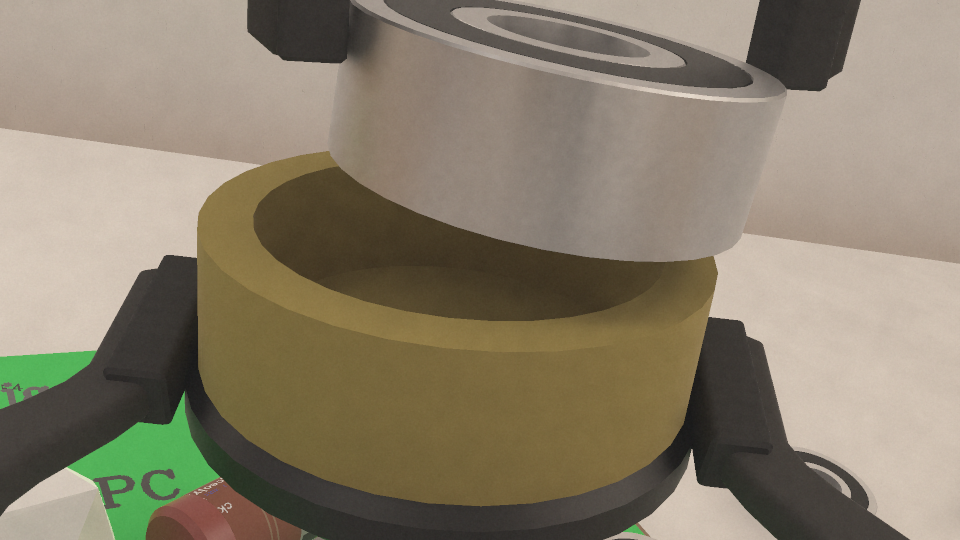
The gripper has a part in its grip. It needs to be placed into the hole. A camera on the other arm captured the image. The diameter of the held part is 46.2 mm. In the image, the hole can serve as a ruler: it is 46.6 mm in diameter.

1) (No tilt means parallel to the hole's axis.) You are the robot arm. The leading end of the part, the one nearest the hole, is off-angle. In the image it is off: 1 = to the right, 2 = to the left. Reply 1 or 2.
2
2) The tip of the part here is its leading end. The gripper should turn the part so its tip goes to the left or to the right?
So the tip goes to the right.
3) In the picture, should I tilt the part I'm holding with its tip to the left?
No
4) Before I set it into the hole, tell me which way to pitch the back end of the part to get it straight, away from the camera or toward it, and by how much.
Toward the camera by 2°
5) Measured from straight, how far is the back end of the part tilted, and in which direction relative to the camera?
2°, away from the camera
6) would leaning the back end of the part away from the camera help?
no
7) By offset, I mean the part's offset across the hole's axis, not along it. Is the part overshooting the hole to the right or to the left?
right
